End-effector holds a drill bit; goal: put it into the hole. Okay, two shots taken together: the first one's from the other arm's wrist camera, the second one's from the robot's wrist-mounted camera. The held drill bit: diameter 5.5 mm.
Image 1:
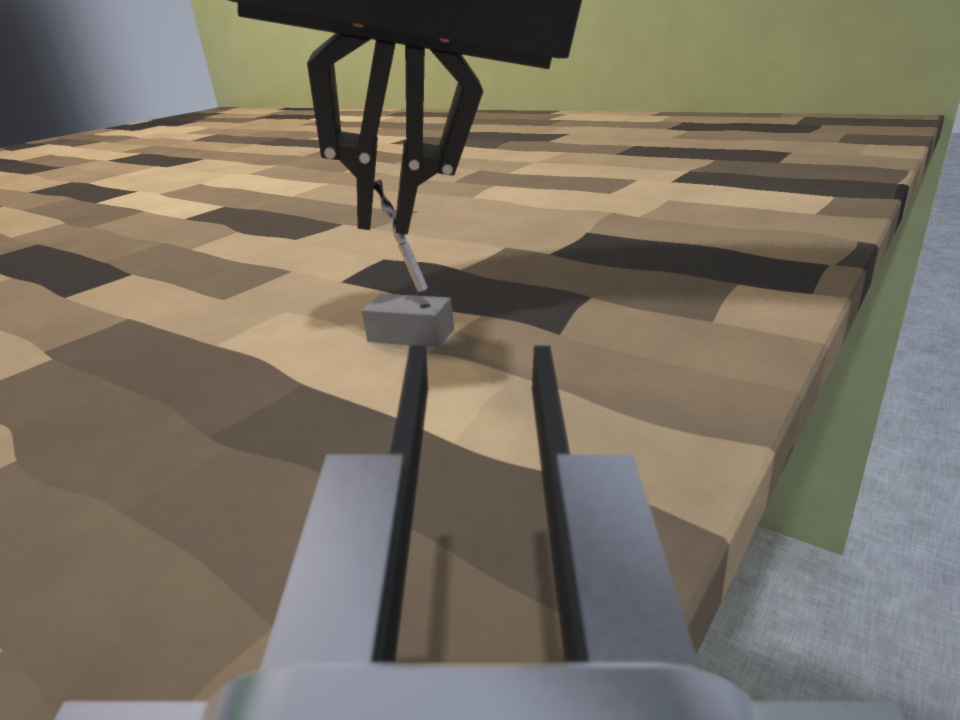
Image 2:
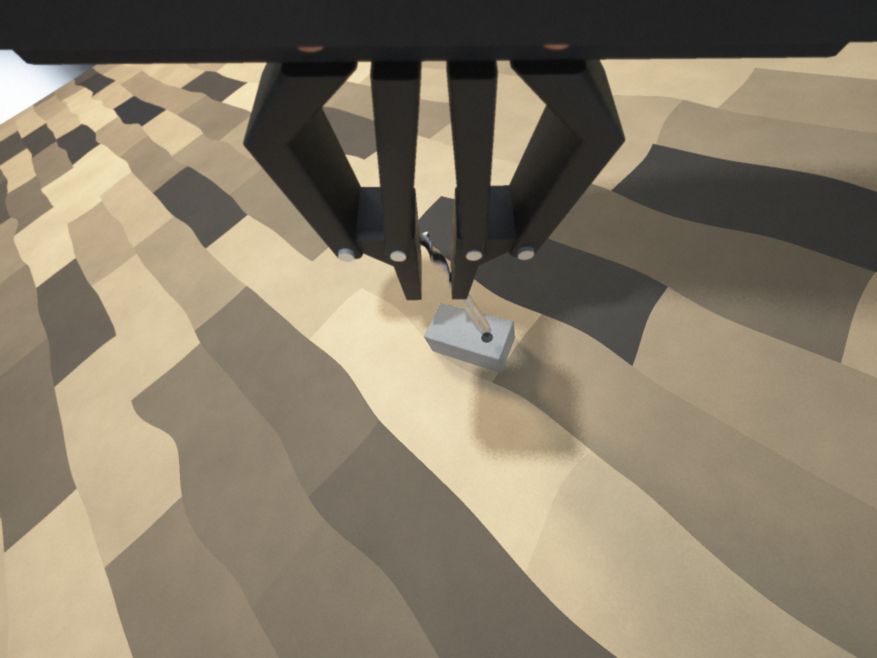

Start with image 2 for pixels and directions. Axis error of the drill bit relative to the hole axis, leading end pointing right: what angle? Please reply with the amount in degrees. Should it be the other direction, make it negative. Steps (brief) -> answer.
Leading end at (484, 327)
50 mm back along its center line: (432, 252)
If it were straight, that would be at (467, 258)
The difference has a component of 33.9 px left
At about 2.77 px/mm, that's 33.9 / 2.77 = 12.2 mm
Its top leans asin(12.2 / 50) = 14° that way, so its leading end points right
Answer: 14
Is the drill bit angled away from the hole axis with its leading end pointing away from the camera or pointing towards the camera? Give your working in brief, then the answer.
Leading end at (484, 327)
50 mm back along its center line: (432, 252)
If it were straight, that would be at (467, 258)
The difference has a component of 21.5 px away from the camera
At about 2.06 px/mm, that's 21.5 / 2.06 = 10.4 mm
Its top leans asin(10.4 / 50) = 12° that way, so its leading end points towards the camera
Answer: towards
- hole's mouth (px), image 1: (425, 306)
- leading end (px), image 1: (423, 290)
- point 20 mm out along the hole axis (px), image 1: (420, 269)
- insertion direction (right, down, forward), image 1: [0.08, 0.88, 0.48]
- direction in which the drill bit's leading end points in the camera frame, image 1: [0.37, 0.88, 0.32]
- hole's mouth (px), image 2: (487, 337)
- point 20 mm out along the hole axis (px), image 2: (482, 317)
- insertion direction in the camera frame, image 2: [0.24, 0.48, 0.85]
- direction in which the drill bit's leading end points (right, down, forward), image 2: [0.49, 0.57, 0.66]
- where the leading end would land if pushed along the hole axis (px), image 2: (486, 335)
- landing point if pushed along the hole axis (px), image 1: (425, 305)
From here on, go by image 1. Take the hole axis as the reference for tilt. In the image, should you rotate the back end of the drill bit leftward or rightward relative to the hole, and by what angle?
Rightward, 16°
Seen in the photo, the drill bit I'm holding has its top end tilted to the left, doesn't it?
Yes
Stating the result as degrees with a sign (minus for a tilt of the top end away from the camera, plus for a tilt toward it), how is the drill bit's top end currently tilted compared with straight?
-11°
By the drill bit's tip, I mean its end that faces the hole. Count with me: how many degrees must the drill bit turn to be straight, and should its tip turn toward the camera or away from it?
11 degrees, away from the camera.
